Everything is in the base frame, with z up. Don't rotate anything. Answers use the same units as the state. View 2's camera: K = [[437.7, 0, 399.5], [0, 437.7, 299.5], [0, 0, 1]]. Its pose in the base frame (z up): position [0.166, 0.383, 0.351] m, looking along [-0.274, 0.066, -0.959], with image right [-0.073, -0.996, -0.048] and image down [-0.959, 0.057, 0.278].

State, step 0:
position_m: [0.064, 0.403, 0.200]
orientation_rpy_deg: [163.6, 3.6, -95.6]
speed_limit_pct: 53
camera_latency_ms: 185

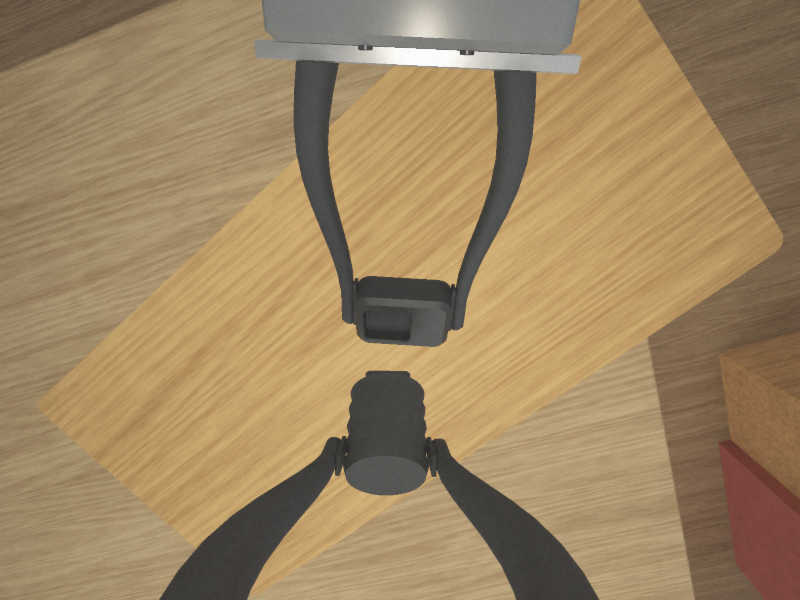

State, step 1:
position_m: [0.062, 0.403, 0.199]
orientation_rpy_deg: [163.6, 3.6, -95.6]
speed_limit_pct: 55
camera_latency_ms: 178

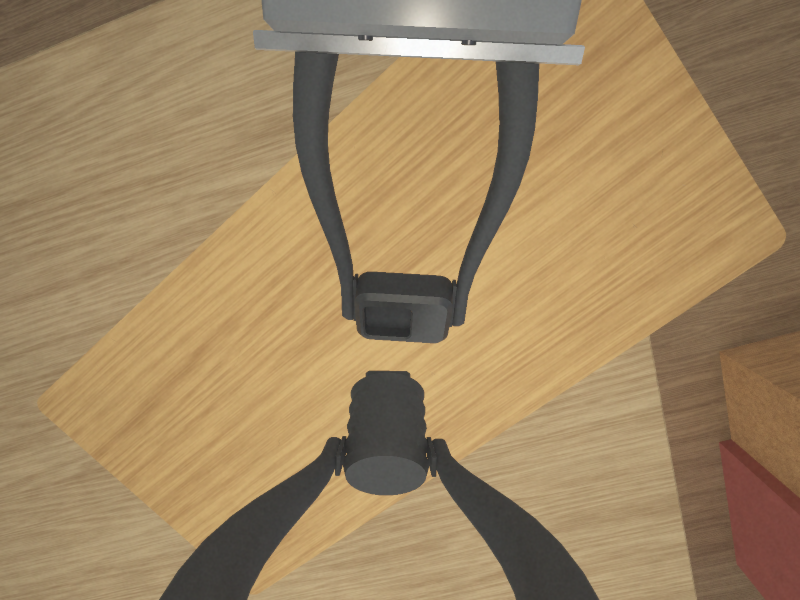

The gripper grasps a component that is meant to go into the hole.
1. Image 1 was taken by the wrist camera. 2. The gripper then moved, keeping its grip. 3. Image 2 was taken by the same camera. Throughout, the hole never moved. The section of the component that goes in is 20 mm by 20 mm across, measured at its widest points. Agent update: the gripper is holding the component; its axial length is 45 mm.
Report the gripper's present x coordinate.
0.062 m
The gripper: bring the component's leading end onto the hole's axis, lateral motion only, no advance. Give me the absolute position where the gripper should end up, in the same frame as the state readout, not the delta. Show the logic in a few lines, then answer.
Now at [0.062, 0.403, 0.199]
Move by [0.012, 0.001, 0.007]
x: 0.062 + 0.012 = 0.074
y: 0.403 + 0.001 = 0.404
z: 0.199 + 0.007 = 0.206
Answer: [0.074, 0.404, 0.206]
